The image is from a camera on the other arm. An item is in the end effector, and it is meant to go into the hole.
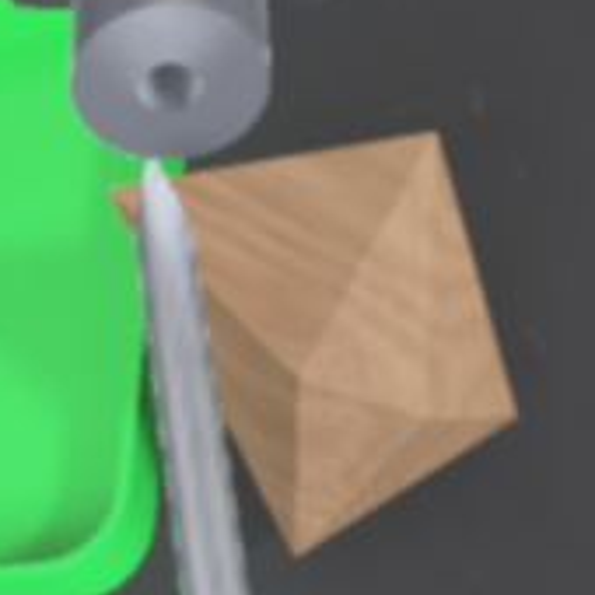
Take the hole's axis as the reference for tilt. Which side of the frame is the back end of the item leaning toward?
Right
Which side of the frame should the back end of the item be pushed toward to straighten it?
Left
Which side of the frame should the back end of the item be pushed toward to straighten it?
Left
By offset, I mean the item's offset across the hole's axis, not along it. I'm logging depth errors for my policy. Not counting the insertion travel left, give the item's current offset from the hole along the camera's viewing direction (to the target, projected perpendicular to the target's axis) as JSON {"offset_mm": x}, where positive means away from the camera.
{"offset_mm": 2}
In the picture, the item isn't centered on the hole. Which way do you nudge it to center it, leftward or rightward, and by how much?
Rightward, 1 mm
